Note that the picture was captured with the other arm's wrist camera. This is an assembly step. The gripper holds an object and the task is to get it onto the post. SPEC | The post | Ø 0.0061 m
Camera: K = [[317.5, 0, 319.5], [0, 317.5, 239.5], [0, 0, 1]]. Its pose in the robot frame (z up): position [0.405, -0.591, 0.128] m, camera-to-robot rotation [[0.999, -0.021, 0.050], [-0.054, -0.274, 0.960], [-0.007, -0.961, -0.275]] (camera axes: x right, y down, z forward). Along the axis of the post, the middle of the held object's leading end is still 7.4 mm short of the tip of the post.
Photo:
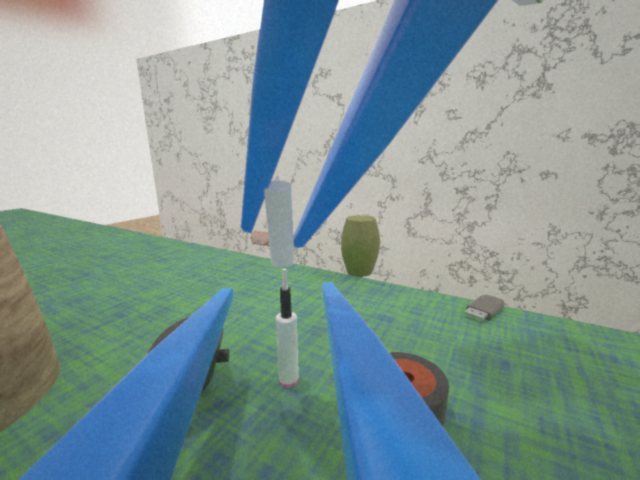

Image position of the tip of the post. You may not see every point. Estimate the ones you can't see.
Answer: [284, 269]
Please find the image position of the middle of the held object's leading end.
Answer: [282, 260]
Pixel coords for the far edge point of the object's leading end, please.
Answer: [282, 253]
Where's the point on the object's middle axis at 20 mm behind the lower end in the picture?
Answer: [280, 226]
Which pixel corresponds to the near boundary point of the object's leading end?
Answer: [283, 268]
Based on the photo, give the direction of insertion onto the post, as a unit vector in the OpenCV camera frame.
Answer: [0.01, 0.96, 0.28]
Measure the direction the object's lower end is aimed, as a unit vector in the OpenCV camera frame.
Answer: [-0.01, 0.81, 0.58]
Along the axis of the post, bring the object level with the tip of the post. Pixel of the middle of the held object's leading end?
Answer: [283, 274]
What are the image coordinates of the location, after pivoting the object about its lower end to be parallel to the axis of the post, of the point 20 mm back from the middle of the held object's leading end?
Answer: [281, 220]
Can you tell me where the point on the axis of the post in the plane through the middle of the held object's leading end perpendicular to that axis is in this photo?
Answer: [283, 256]
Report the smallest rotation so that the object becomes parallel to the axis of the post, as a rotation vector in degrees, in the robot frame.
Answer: [-20, 0, 0]
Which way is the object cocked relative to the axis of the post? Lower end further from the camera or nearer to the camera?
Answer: further
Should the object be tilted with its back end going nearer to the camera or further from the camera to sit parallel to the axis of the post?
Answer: further
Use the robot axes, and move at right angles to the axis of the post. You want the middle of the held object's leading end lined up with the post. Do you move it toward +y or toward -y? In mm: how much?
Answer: 7.4 mm +y
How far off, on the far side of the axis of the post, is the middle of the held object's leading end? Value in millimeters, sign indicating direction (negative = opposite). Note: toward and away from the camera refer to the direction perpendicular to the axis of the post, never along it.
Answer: -7.3
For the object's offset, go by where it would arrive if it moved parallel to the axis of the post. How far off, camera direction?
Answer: 7.3 mm too close to the camera.
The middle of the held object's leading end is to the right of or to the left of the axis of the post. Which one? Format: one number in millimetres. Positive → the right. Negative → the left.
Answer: -0.7
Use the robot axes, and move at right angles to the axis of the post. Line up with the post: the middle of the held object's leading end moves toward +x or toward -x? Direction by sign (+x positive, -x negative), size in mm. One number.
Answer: +0.1
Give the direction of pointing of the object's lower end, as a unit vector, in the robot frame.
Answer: [0.00, 0.34, -0.94]
